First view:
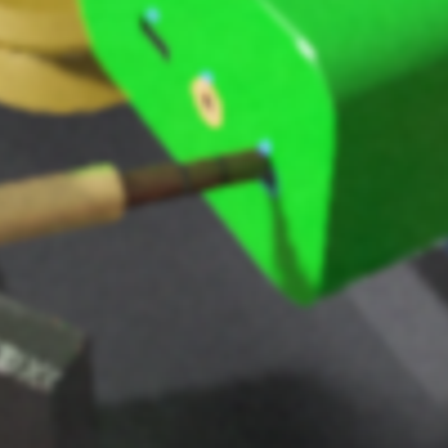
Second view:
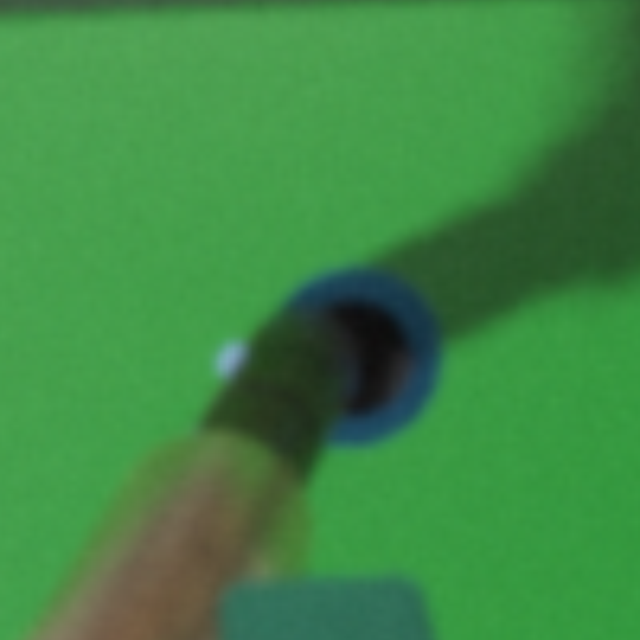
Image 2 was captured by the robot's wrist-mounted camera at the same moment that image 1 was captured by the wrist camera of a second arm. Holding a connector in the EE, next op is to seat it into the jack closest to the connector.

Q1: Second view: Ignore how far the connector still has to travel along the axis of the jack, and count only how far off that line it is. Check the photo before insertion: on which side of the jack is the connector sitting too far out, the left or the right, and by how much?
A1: The left, 3 mm
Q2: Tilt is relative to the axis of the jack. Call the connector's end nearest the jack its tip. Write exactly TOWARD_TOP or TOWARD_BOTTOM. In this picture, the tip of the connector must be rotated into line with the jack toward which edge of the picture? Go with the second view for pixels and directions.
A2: TOWARD_BOTTOM
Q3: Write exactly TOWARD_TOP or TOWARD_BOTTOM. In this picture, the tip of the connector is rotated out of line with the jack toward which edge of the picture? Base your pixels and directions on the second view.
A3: TOWARD_TOP
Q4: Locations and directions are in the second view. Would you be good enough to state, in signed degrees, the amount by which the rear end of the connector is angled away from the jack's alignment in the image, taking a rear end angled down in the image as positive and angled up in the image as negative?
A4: +3.9°
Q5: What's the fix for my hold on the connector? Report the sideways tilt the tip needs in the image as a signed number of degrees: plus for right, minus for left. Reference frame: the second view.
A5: -12.1°
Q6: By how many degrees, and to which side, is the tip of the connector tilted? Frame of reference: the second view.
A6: 12.1° to the right
